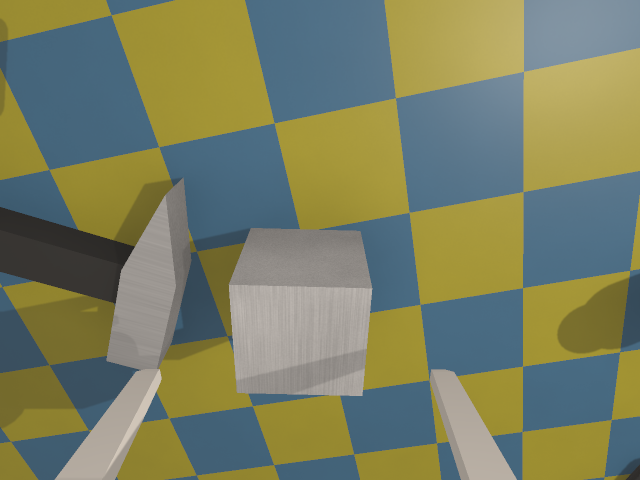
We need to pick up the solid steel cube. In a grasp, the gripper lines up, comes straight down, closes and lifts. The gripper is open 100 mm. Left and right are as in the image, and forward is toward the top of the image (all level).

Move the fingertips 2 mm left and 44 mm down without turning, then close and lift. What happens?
It's held firmly, and lifts cleanly.

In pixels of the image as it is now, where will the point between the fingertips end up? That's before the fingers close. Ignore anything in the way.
(297, 307)
